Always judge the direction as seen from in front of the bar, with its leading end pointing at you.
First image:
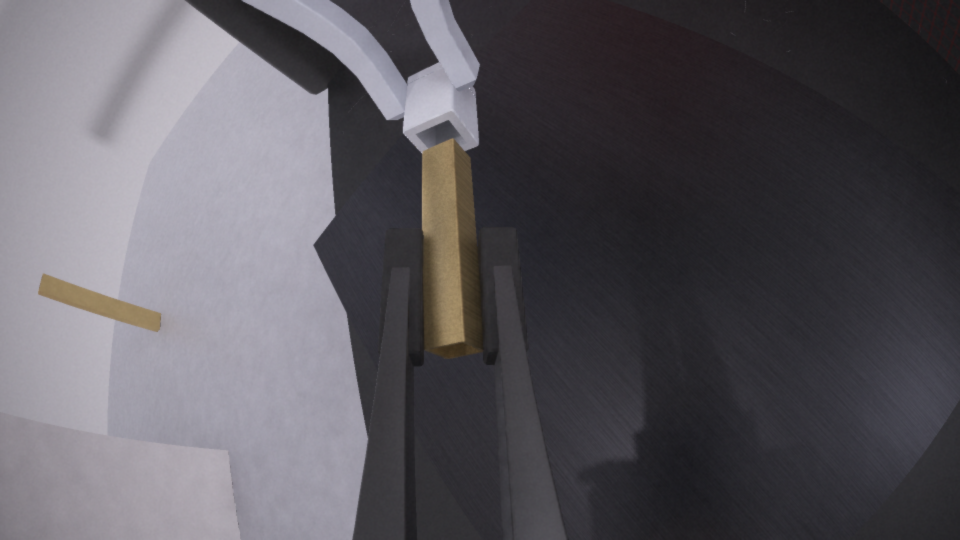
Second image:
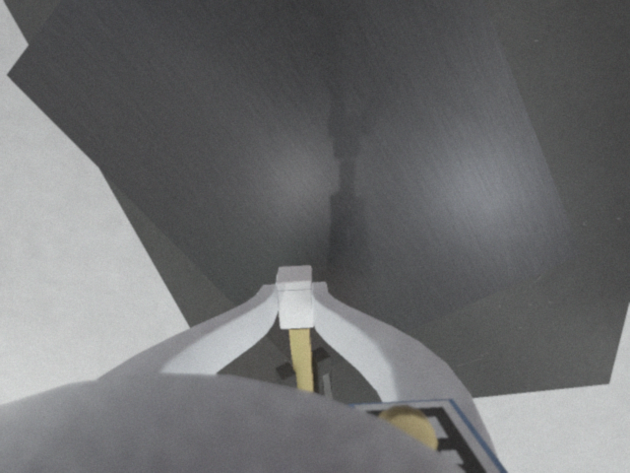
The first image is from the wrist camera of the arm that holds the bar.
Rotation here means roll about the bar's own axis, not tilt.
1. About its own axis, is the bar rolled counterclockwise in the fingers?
No
